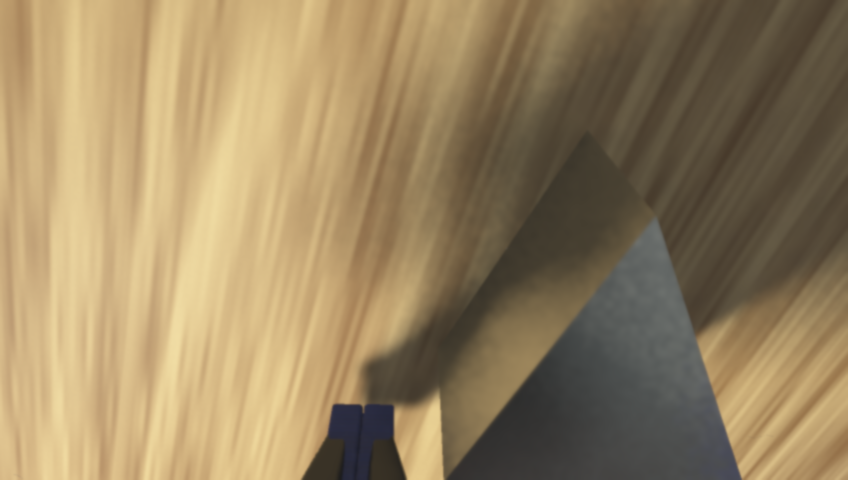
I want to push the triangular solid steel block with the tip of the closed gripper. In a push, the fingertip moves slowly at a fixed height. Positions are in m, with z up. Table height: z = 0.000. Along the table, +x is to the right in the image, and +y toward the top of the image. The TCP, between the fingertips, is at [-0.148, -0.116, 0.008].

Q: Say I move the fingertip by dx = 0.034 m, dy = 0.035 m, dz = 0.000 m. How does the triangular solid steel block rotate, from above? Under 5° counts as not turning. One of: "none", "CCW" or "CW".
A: CW

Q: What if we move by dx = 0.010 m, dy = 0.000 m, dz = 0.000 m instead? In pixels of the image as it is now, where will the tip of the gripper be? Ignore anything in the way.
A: [406, 425]

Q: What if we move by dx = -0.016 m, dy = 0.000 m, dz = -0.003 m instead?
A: [297, 416]

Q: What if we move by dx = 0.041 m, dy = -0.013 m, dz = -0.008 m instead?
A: [530, 437]
